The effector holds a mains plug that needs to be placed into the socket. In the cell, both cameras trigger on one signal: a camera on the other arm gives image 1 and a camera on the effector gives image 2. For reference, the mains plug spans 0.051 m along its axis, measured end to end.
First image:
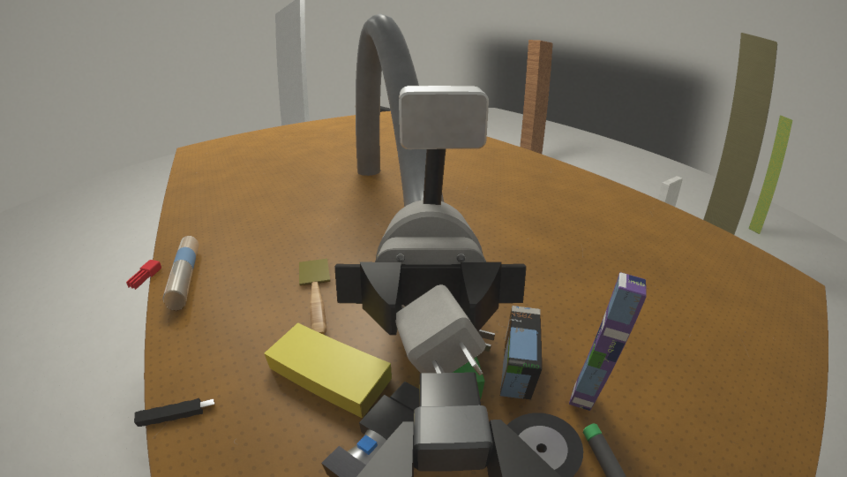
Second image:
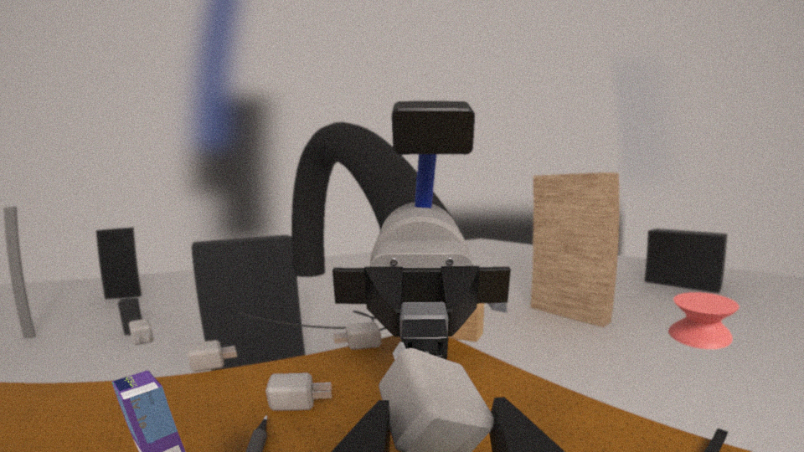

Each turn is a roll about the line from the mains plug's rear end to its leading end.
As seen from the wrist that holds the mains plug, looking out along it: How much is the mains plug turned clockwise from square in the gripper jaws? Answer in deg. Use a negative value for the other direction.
32
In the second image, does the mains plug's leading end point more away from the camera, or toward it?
away
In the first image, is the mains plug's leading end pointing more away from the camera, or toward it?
toward
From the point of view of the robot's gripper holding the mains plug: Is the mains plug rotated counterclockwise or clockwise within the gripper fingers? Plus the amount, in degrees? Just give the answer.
clockwise, 32°
